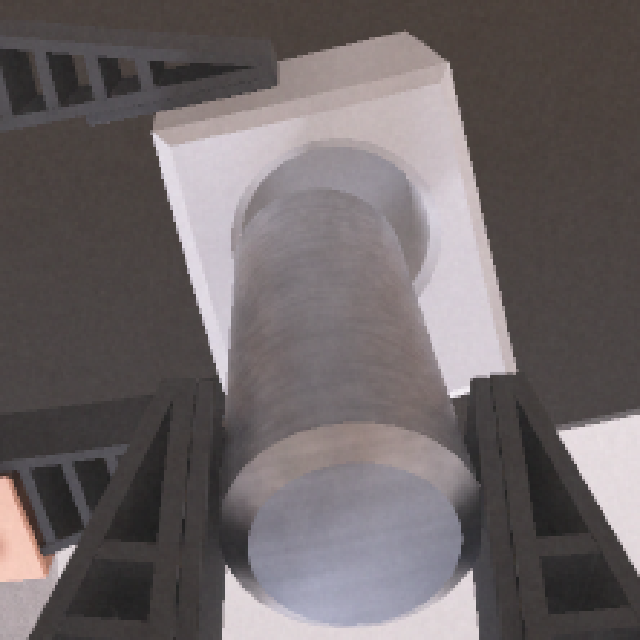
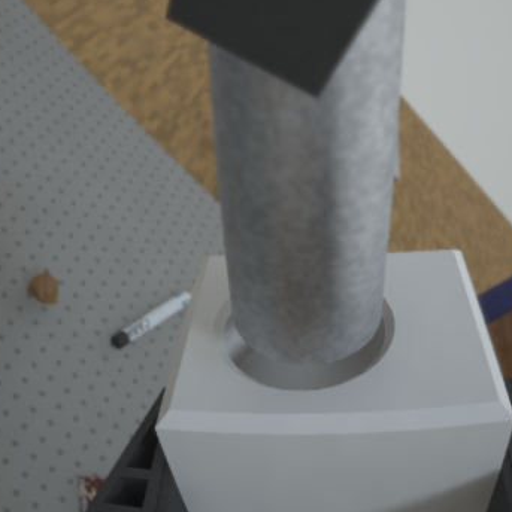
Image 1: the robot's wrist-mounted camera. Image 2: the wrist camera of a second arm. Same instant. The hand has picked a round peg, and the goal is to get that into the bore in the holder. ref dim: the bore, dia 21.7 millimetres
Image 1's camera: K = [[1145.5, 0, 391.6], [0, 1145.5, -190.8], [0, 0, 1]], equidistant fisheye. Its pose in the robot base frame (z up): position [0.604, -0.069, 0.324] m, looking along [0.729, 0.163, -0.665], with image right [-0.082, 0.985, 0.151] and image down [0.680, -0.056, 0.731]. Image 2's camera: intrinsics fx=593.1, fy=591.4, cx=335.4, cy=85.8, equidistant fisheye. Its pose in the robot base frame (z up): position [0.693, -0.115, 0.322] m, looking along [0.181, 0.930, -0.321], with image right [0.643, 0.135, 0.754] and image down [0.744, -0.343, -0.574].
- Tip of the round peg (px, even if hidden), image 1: x=317, y=260
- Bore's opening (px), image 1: x=337, y=240
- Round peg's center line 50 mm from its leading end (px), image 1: x=350, y=511
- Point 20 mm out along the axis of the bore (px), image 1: x=360, y=301
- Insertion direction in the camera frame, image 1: [-0.16, 0.07, 0.99]
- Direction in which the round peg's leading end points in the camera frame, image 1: [-0.11, 0.01, 0.99]
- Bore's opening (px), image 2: x=303, y=323
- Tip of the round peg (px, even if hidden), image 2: x=306, y=319
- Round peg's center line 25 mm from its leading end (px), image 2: x=305, y=149
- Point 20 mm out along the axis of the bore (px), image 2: x=294, y=195
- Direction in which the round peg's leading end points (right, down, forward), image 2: [-0.02, 0.92, 0.40]
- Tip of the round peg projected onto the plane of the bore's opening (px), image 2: x=308, y=337
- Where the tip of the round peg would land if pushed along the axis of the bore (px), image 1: x=315, y=251

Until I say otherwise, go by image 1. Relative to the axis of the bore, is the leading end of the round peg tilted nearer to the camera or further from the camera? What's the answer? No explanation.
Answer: Nearer

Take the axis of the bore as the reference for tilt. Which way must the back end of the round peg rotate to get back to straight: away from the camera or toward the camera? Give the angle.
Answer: Toward the camera, 2°

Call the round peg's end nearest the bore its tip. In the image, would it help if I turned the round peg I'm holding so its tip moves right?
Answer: No

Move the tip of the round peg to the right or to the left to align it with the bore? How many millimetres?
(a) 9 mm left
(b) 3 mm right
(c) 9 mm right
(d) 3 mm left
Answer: b
